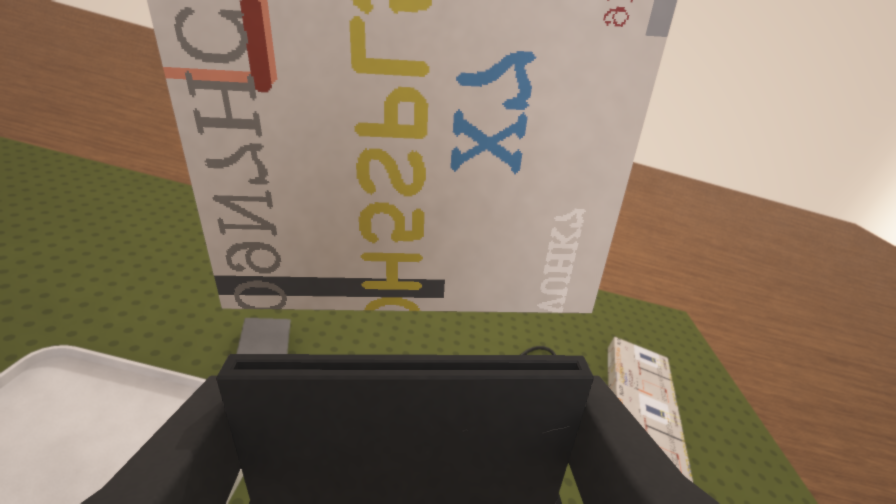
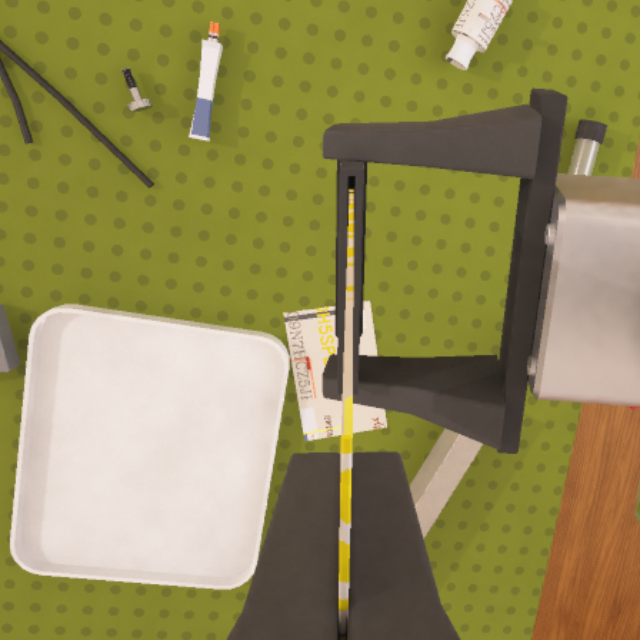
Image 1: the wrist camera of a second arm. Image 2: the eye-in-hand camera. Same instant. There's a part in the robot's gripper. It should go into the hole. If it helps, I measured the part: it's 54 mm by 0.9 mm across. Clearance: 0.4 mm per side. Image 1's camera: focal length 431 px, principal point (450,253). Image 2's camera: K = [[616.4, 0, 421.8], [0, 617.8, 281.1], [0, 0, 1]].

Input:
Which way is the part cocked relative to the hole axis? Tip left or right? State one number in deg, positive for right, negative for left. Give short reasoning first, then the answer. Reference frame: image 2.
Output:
Tip at (349,308)
50 mm back along its center line: (346,444)
If it were straight, that would be at (346,444)
The difference has a component of 0.0 px right
At about 6.78 px/mm, that's 0.0 / 6.78 = 0.0 mm
Its rear end leans asin(0.0 / 50) = 0° that way
Final answer: 0
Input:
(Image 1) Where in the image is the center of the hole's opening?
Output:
(412,364)
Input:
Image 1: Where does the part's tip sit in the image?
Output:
(413,309)
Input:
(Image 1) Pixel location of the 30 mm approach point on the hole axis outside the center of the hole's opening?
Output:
(416,187)
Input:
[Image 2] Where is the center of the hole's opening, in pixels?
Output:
(349,289)
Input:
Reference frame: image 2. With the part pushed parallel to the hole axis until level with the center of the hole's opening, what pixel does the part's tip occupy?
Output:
(349,289)
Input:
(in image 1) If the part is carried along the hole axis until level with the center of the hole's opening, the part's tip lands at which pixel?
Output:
(412,364)
